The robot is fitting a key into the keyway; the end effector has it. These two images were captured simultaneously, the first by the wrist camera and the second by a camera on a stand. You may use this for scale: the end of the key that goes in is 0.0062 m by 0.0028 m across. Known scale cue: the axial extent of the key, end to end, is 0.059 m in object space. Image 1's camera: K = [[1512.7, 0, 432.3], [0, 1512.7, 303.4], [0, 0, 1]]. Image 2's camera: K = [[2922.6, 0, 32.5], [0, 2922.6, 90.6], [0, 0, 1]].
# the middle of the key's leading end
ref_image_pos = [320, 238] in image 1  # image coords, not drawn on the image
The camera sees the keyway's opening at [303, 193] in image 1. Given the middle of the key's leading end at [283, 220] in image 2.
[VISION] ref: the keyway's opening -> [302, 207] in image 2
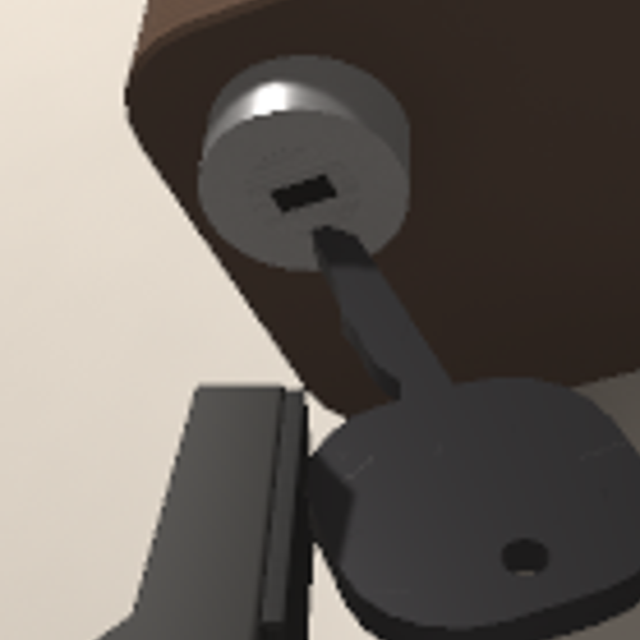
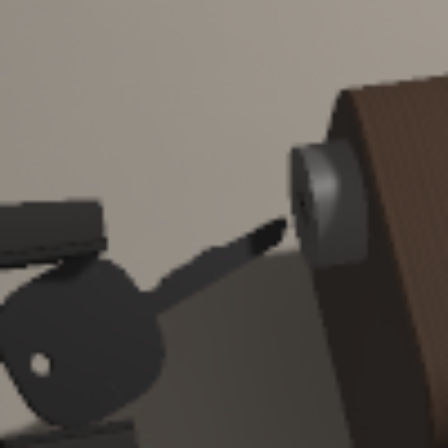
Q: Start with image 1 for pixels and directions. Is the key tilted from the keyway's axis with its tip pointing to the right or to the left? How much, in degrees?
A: 20 degrees left
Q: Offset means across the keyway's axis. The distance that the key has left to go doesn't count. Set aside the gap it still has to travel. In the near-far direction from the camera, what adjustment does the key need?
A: Move it nearer the camera.
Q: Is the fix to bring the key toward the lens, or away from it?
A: Toward the lens, 3.2 mm.
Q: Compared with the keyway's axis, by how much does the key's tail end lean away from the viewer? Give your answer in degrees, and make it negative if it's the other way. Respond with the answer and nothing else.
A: -12
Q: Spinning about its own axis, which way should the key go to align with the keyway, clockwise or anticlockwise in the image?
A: It should go anticlockwise.
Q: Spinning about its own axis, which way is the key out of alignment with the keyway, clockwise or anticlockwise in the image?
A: It's out clockwise.
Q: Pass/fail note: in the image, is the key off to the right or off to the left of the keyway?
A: Off to the right
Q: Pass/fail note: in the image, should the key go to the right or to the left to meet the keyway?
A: To the left
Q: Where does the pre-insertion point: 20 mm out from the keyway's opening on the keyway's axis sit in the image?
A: [289, 326]
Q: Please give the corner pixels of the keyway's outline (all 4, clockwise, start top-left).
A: [268, 191], [325, 173], [338, 195], [282, 213]
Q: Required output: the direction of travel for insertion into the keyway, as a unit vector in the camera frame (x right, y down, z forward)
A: [0.01, -0.70, 0.72]
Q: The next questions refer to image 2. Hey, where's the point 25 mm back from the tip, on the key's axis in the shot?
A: [171, 287]
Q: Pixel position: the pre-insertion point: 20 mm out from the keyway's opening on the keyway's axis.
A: [195, 222]
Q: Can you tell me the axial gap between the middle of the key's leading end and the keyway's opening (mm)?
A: 3.3
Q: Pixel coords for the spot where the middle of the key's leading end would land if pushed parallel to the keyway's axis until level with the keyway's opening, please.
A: [301, 218]
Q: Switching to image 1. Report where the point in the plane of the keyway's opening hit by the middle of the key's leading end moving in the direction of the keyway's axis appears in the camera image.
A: [322, 218]
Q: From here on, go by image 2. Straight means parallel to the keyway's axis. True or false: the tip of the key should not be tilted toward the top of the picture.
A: True
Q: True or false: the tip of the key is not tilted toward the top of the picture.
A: False
